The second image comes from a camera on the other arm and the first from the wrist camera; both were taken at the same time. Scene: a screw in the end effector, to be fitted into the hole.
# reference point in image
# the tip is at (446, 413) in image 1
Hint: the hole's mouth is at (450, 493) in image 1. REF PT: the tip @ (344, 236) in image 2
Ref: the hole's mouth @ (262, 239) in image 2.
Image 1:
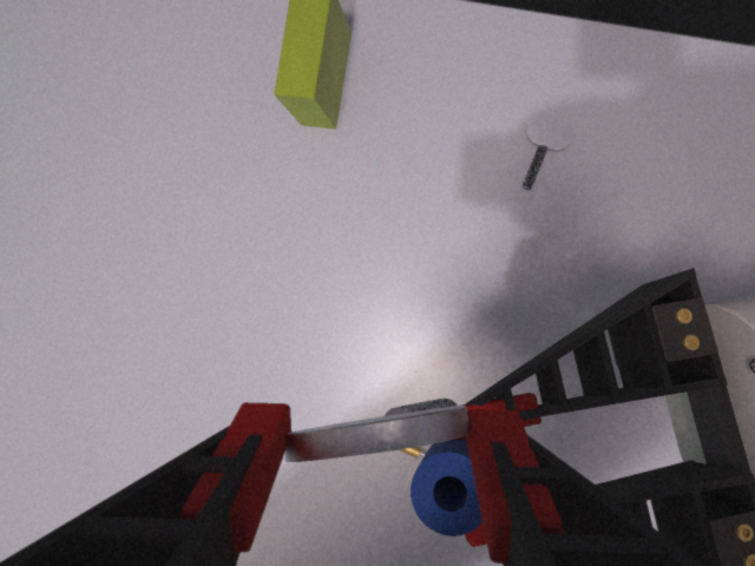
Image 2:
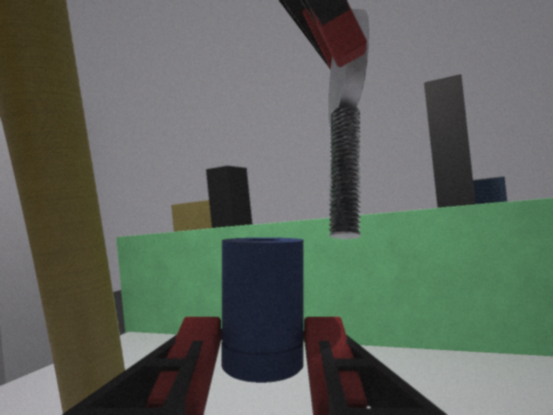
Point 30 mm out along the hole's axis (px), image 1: (442, 530)
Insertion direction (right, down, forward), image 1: [0.19, 0.15, 0.97]
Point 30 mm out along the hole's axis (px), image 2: (262, 121)
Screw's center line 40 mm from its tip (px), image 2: (345, 90)
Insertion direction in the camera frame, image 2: [0.00, 1.00, -0.02]
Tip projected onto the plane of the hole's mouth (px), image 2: (344, 240)
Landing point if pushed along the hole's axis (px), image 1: (446, 412)
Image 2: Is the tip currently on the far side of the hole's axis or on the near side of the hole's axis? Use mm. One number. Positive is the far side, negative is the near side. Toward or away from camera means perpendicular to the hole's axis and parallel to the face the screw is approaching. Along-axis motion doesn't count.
-2
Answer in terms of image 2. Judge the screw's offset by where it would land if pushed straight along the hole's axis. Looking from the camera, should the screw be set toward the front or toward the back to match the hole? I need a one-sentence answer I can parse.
It should be set toward the back.
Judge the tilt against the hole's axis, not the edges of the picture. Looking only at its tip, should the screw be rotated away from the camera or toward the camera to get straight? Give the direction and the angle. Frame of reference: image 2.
Away from the camera, 13°
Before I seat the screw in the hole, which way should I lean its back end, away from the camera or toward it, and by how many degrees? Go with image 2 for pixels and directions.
Toward the camera, by 13 degrees.
